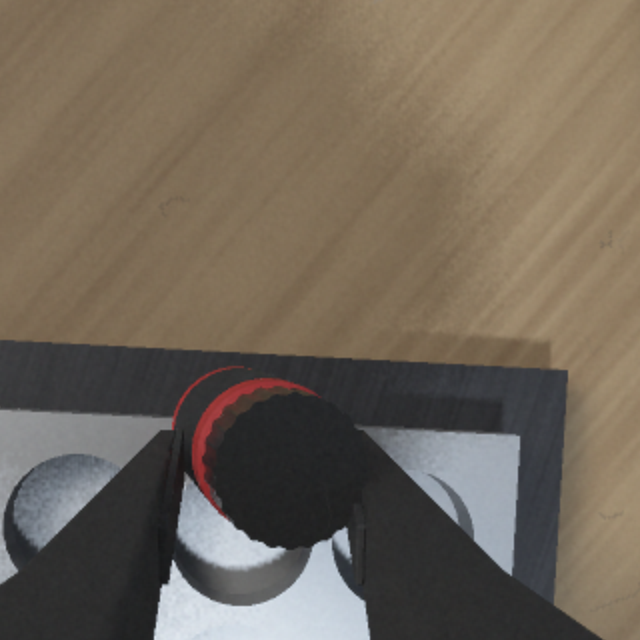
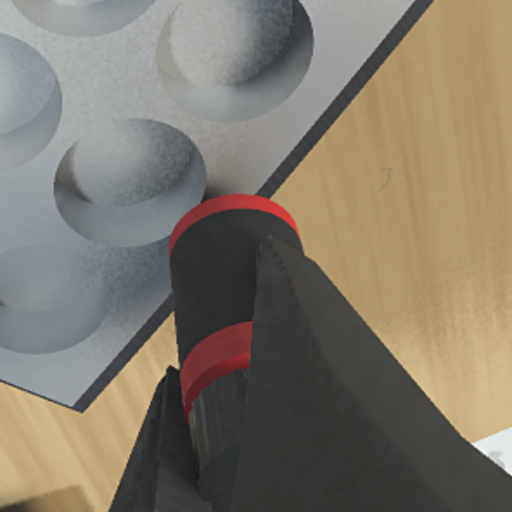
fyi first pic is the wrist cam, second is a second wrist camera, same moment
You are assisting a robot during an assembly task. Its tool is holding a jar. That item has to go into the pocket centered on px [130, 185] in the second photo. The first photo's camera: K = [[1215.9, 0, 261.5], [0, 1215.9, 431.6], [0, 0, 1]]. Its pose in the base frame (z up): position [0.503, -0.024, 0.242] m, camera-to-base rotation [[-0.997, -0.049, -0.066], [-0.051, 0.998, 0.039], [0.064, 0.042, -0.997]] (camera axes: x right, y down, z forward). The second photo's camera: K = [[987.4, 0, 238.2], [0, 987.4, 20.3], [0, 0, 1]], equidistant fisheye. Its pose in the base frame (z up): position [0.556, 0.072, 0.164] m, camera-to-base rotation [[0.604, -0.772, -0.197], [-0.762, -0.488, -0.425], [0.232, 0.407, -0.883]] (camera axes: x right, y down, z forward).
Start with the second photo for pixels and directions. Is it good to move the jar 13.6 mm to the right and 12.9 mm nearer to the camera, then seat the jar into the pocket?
No. That move goes the wrong way. Swing the jar's back end 7° to the right, pivoting on its leading end. Shift the jar 13.6 mm to the left and 12.9 mm nearer to the camera. Then slide it straight in.
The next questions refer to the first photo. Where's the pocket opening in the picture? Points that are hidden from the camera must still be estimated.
(241, 534)
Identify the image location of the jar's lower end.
(234, 430)
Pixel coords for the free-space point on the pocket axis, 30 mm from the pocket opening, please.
(250, 558)
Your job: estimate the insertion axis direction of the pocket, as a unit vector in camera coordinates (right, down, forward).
[-0.06, -0.04, 1.00]
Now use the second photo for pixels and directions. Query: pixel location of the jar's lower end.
(232, 238)
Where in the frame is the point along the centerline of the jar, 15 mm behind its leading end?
(243, 298)
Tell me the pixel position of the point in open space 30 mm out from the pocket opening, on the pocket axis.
(160, 301)
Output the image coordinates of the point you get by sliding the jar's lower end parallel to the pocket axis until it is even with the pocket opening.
(225, 219)
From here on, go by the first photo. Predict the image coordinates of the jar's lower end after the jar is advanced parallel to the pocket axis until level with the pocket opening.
(232, 428)
